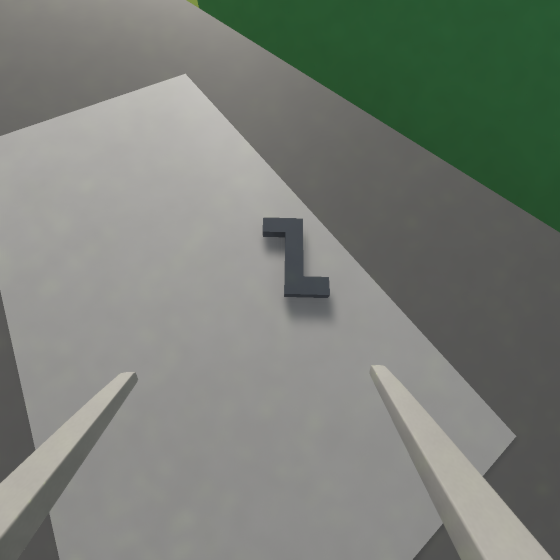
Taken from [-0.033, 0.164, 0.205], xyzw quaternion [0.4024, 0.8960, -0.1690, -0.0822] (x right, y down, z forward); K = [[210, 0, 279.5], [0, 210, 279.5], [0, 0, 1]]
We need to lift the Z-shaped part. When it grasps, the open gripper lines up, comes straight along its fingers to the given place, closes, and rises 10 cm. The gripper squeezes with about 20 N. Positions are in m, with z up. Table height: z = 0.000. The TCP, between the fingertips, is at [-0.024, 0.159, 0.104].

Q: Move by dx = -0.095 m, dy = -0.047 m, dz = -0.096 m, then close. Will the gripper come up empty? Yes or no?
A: No
